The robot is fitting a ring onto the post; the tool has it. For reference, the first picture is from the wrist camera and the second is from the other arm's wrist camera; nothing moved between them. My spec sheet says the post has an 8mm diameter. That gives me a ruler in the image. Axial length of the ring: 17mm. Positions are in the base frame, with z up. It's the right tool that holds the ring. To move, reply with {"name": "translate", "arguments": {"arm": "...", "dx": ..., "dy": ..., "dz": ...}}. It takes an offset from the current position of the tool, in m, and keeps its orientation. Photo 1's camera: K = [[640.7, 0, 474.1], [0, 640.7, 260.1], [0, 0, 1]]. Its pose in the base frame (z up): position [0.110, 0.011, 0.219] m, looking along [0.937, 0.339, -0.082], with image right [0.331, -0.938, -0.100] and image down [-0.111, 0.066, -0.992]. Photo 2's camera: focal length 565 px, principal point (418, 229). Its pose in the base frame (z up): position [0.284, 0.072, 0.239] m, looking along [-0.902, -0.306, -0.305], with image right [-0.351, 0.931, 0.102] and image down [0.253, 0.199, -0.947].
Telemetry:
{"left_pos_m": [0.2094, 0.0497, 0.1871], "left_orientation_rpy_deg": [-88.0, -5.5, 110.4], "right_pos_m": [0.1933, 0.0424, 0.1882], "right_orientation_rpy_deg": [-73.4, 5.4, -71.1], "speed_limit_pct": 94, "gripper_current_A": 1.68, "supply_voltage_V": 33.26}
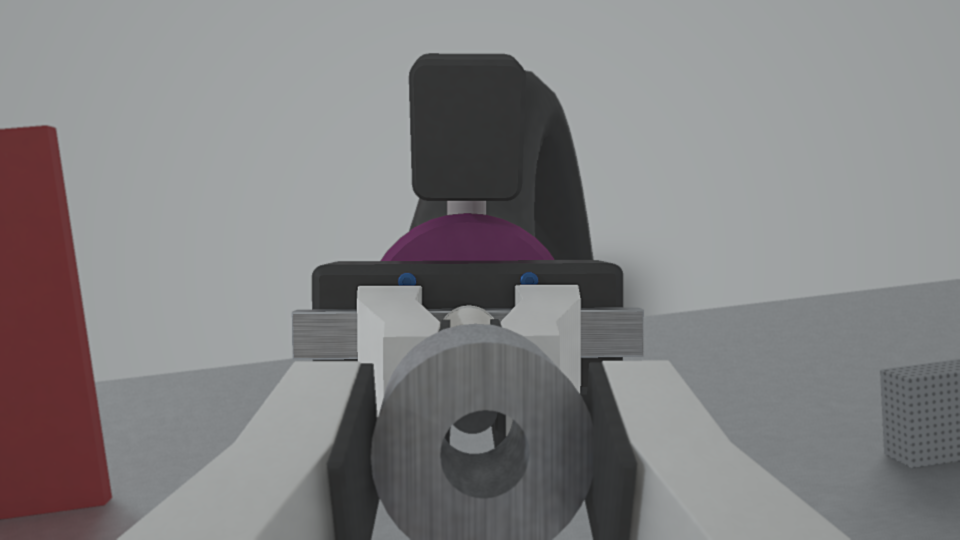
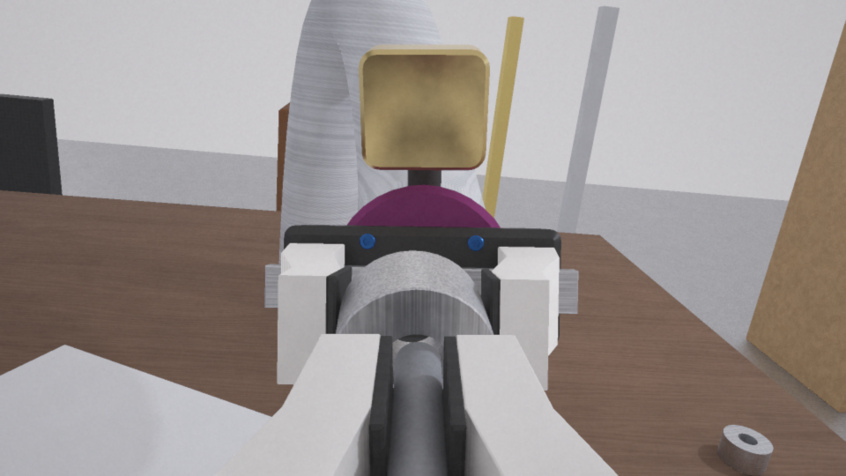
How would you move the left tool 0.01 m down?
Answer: {"name": "translate", "arguments": {"arm": "left", "dx": 0.0000, "dy": 0.0000, "dz": -0.0100}}
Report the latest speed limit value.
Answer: 94%
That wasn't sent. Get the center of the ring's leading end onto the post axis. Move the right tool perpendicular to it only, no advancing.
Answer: {"name": "translate", "arguments": {"arm": "right", "dx": -0.0001, "dy": 0.0003, "dz": 0.0010}}
